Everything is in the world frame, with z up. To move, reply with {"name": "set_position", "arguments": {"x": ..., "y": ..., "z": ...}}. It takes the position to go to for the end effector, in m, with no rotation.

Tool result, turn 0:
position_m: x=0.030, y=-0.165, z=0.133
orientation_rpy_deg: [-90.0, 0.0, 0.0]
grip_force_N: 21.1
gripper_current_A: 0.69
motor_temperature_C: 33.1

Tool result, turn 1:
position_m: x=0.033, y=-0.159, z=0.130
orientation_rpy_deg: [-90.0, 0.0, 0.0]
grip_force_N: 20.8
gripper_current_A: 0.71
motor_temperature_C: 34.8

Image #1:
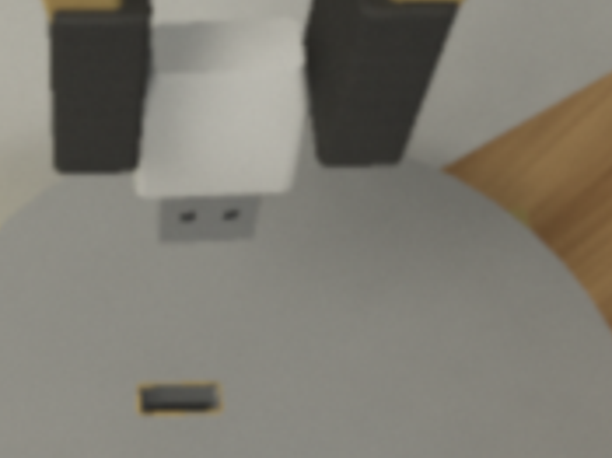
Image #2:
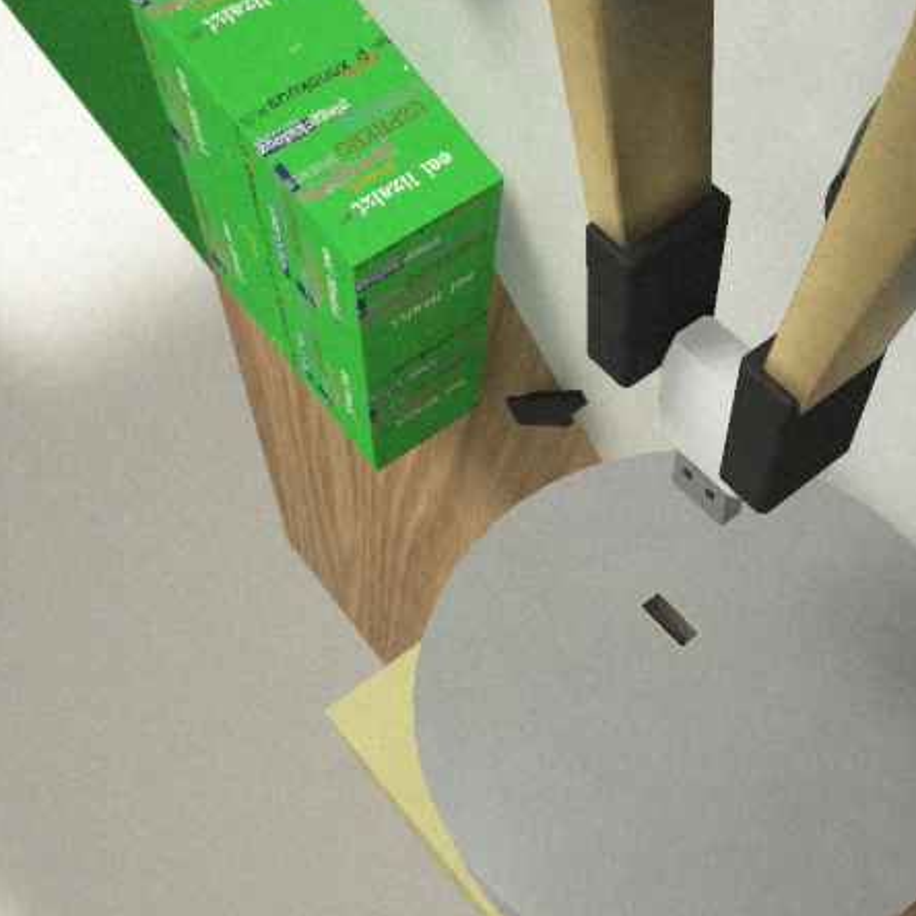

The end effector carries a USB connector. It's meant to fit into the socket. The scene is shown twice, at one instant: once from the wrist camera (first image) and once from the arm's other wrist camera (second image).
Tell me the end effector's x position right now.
0.033

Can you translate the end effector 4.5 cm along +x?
{"name": "set_position", "arguments": {"x": 0.078, "y": -0.159, "z": 0.130}}

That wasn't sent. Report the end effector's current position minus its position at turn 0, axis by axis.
x=0.003, y=0.006, z=-0.003
